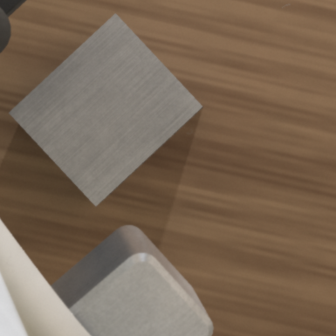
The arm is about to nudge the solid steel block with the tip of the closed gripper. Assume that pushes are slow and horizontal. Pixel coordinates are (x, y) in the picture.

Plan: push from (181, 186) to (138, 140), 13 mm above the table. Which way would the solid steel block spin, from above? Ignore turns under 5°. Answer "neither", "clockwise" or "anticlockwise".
neither
